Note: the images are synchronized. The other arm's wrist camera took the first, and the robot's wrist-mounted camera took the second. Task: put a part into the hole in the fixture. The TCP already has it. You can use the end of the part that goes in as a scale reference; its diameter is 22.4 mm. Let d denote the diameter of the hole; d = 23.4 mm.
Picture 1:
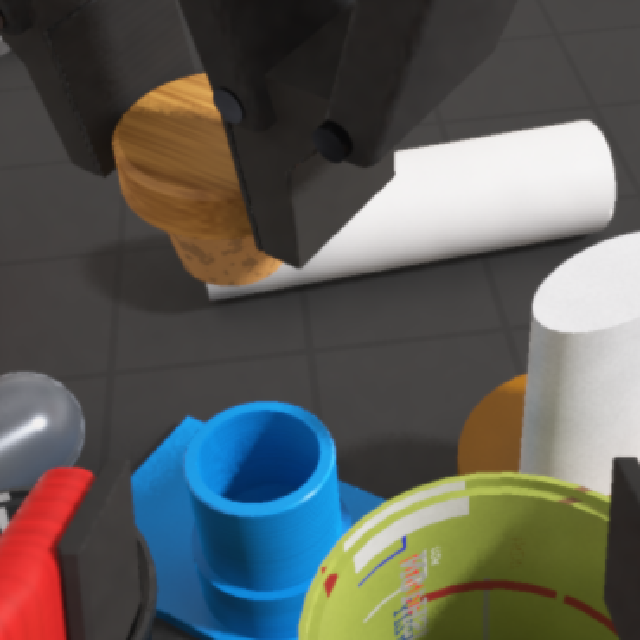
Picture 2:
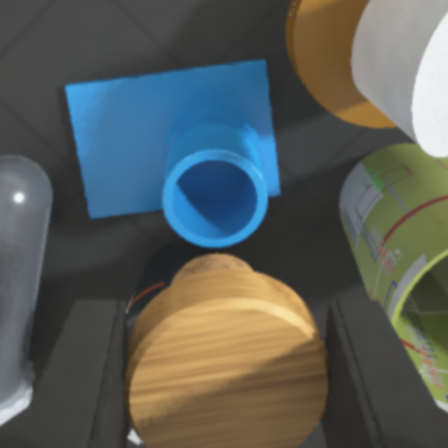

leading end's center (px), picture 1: (234, 250)
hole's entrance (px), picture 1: (258, 455)
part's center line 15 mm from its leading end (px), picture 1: (225, 174)
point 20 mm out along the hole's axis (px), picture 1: (246, 379)
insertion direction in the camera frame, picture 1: [0.05, 0.72, 0.69]
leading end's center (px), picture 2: (214, 294)
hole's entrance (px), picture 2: (214, 200)
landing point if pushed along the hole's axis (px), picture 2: (210, 190)
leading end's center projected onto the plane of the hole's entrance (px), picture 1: (264, 443)
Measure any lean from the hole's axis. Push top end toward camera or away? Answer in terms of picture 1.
away
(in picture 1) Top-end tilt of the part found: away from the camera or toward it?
The top end is tilted 4° toward the camera.
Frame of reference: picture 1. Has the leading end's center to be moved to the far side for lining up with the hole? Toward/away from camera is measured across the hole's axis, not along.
no
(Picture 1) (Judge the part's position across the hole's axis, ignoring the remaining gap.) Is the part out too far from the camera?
Yes
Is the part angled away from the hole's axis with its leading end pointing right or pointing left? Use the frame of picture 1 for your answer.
left
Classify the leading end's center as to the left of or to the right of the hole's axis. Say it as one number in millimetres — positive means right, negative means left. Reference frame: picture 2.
-1
